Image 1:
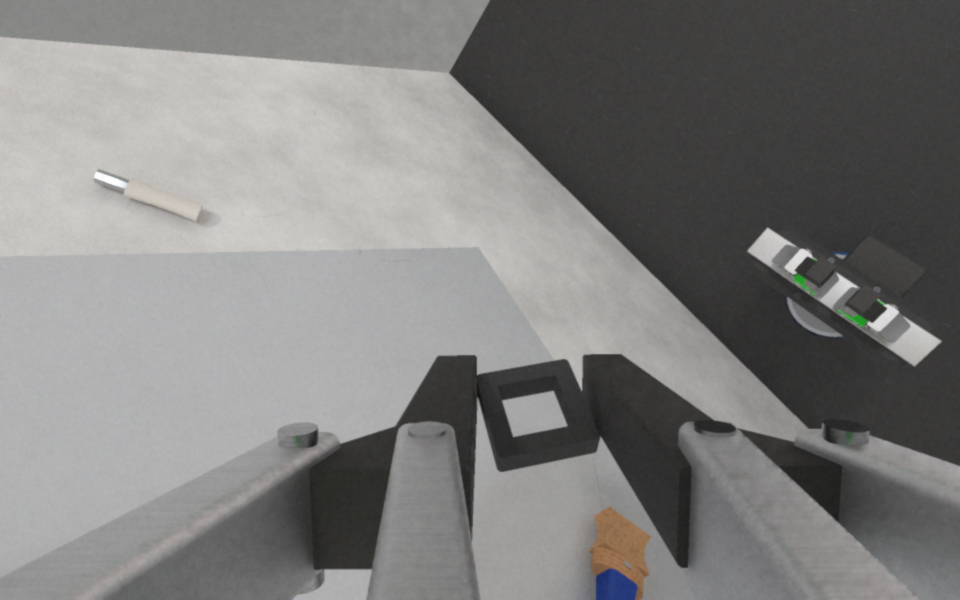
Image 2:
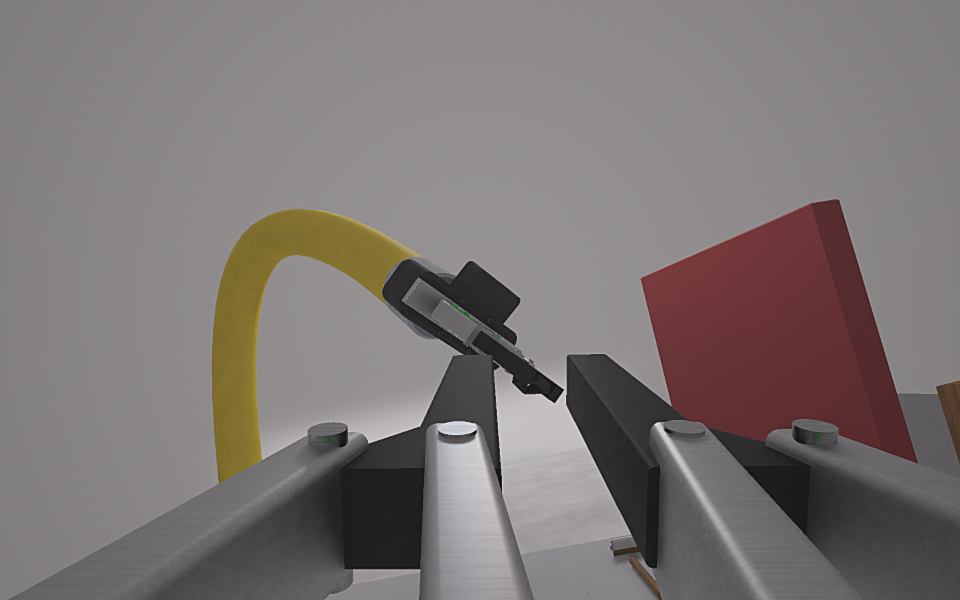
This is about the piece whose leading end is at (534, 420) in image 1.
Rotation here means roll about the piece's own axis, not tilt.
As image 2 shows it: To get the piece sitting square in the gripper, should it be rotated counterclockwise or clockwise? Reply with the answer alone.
counterclockwise
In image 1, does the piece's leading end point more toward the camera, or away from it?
away
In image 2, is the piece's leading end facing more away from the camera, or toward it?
toward
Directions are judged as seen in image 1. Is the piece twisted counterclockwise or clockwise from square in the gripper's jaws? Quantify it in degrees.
12.4° counterclockwise
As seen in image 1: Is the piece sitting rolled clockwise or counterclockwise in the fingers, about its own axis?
counterclockwise
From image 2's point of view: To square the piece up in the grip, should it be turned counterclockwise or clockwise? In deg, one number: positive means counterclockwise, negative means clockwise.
12.4
